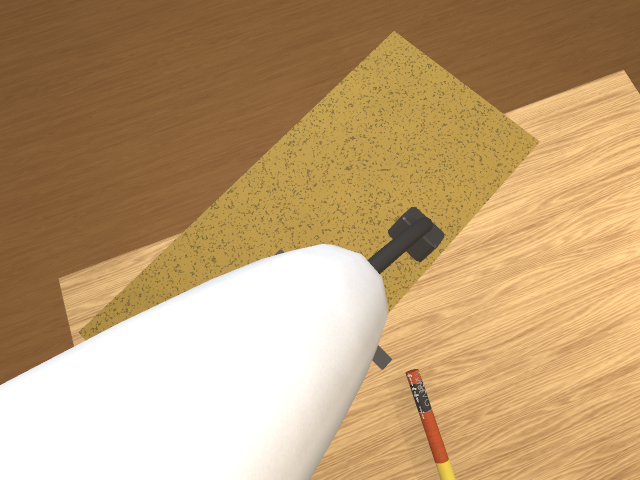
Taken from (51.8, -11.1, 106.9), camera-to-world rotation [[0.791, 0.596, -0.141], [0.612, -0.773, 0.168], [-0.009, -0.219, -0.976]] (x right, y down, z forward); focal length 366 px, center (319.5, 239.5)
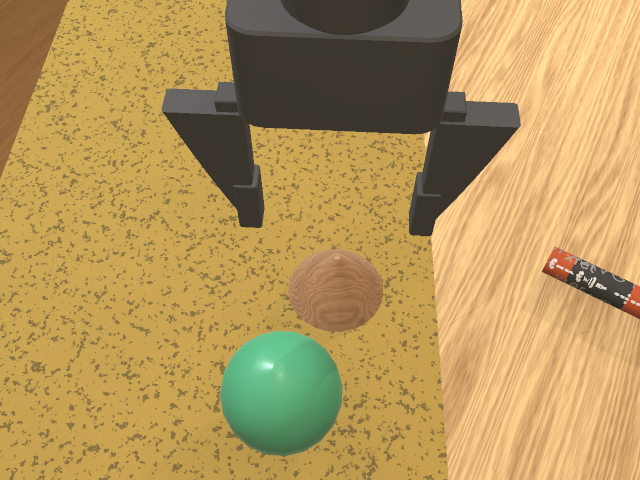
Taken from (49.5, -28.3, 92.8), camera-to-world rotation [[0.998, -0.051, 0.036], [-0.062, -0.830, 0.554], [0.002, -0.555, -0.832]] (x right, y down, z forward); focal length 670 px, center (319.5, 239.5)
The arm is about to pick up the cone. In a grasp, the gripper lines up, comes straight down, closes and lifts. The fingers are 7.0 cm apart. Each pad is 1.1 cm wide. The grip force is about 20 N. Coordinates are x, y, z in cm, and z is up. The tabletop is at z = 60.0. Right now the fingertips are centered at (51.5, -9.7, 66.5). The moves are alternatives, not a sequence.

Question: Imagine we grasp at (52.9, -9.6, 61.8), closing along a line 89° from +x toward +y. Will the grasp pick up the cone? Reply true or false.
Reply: false

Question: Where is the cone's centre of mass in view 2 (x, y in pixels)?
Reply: (336, 280)

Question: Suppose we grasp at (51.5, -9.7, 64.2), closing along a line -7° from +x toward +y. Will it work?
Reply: No

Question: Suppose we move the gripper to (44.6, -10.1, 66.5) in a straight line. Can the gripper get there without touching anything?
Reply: Yes.

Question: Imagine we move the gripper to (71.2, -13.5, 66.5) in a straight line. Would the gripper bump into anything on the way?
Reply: No
